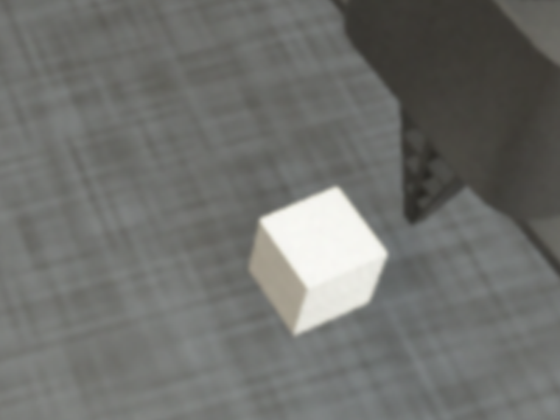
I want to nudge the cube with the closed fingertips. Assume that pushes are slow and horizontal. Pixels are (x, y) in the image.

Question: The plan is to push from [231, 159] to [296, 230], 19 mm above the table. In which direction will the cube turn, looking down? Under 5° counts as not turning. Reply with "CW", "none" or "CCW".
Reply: none
